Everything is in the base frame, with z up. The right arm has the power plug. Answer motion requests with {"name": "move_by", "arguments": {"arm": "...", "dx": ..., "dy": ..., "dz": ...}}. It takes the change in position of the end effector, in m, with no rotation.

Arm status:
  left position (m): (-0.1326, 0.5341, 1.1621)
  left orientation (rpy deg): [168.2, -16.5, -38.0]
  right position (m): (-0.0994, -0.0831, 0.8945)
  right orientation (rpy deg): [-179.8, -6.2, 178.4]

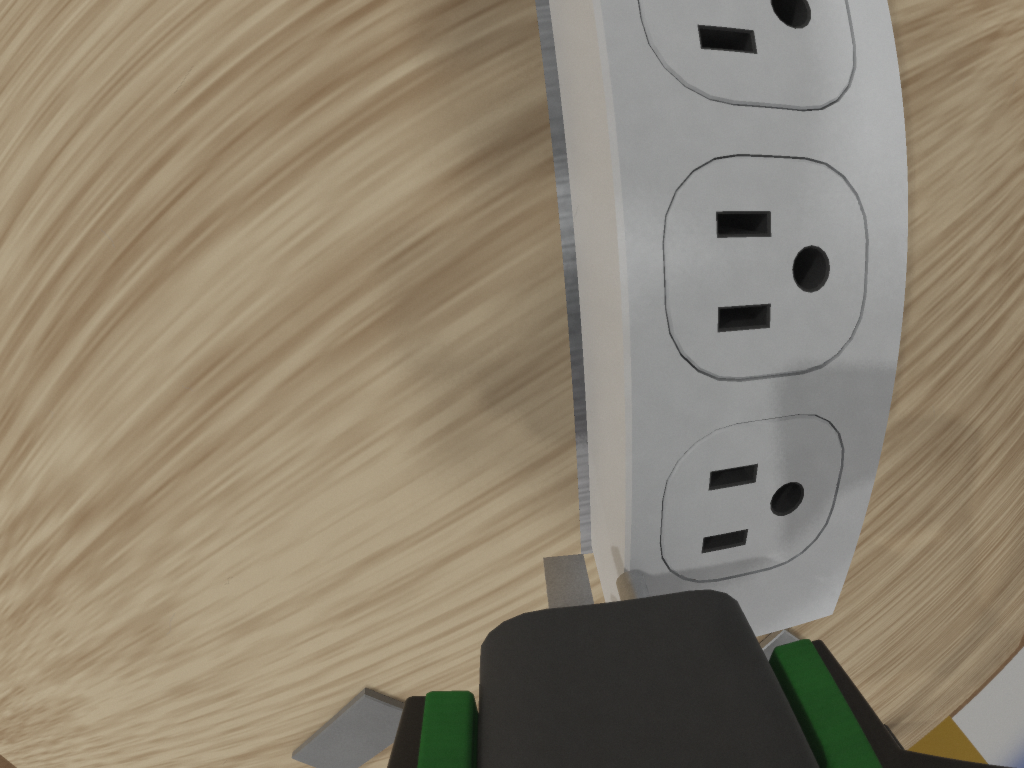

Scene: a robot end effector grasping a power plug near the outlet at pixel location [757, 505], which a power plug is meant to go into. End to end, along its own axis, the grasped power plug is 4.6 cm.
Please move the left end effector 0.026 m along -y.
{"name": "move_by", "arguments": {"arm": "left", "dx": 0.0000, "dy": -0.0260, "dz": 0.0000}}
